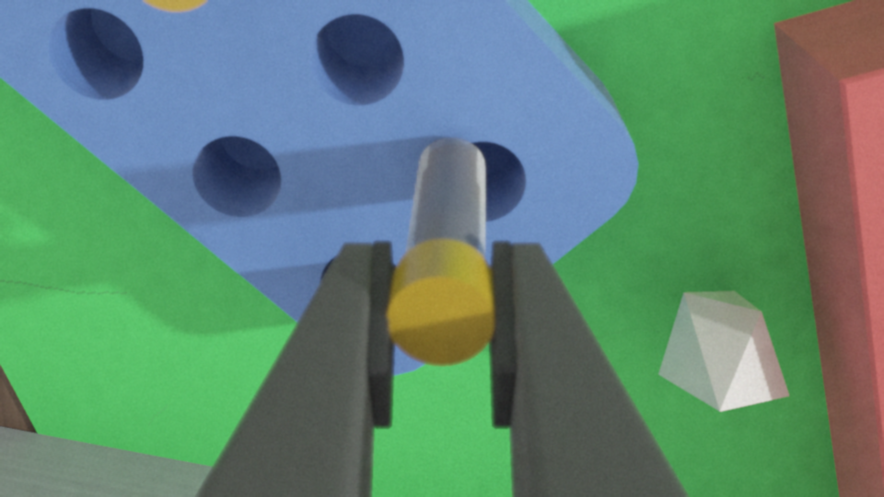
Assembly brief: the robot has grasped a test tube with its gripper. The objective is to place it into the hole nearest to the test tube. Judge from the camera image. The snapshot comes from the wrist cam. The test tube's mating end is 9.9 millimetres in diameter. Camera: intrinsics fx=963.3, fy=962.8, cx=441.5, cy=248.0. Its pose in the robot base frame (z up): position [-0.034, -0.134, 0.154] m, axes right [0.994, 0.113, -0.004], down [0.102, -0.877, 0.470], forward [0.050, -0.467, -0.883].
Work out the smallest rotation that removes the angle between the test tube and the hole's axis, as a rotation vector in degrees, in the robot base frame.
[-1, 2, 0]
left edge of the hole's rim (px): (437, 184)
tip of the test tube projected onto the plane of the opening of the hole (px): (452, 164)
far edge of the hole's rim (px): (483, 222)
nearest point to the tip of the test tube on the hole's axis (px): (482, 183)
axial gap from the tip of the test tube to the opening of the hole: 0.3 mm
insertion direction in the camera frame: [0.00, -0.47, 0.88]

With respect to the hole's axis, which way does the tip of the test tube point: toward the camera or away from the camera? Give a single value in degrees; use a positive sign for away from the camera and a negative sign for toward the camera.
-1.1

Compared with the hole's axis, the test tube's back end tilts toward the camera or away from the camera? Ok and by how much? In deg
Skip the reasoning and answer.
1.1 deg away
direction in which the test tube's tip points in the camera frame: [0.04, -0.49, 0.87]

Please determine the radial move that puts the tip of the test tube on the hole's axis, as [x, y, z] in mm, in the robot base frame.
[4.8, -2.4, 0.0]
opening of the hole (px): (481, 182)

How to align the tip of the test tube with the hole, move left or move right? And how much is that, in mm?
4.4 mm right
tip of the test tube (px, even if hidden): (452, 165)

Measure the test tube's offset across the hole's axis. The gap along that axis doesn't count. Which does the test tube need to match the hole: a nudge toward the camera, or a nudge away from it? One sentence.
It needs a nudge away from the camera.

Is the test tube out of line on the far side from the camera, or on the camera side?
On the camera side, 3.2 mm.

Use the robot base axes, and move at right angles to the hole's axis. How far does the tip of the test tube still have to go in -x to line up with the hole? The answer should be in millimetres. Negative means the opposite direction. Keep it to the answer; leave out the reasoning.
-4.8
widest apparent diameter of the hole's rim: 89 px
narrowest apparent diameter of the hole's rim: 80 px

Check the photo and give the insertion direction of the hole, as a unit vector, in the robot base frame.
[0.00, 0.00, -1.00]

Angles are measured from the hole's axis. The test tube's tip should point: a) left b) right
a
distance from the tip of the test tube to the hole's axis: 5.4 mm
